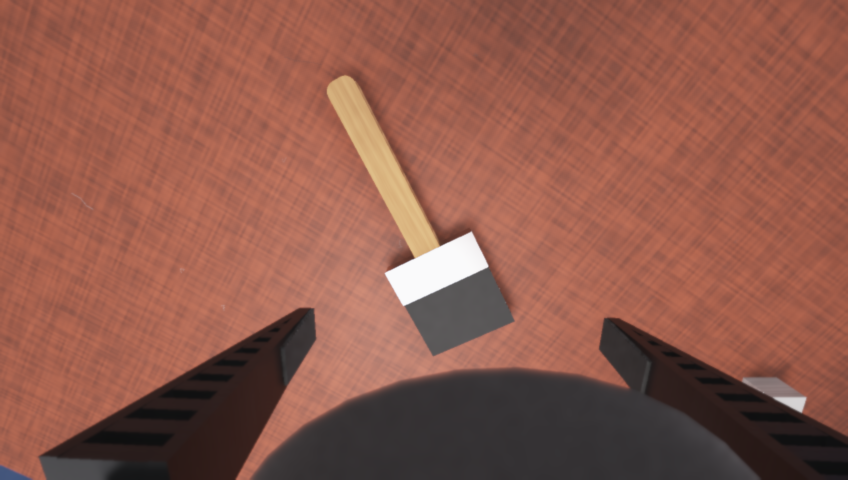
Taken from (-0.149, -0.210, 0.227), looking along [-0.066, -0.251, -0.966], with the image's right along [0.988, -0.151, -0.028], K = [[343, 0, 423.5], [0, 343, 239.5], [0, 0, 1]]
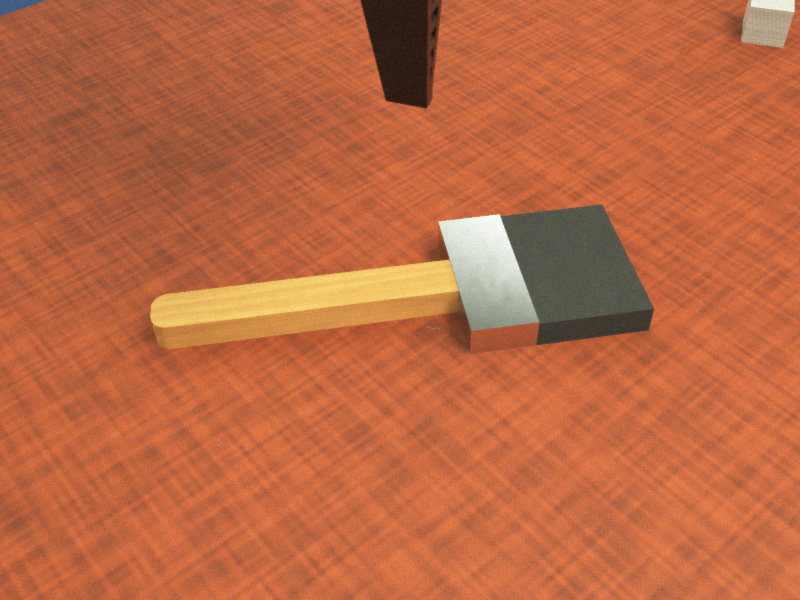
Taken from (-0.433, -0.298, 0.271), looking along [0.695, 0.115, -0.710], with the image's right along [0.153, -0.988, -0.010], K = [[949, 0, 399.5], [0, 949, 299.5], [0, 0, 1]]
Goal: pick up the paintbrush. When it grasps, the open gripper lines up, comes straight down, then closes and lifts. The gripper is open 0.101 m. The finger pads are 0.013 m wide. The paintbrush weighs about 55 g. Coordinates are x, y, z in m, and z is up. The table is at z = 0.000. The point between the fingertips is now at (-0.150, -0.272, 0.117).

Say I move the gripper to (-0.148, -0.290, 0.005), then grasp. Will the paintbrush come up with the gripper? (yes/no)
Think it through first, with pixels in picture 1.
Open fingertips: (378, 266) and (526, 270)
Their height above the table: 0.005 m
Way in: clear.
The fingers overlap it by 0.008 m from their tips.
Width at the pads: 0.075 m
Once gripped, the pads press on it about 15° from head-on.
Weight: about 55 g
Center of mass: (429, 252), 0.015 m horizontally from the middle of where it's gripped
The pads can hold that.
Answer: yes
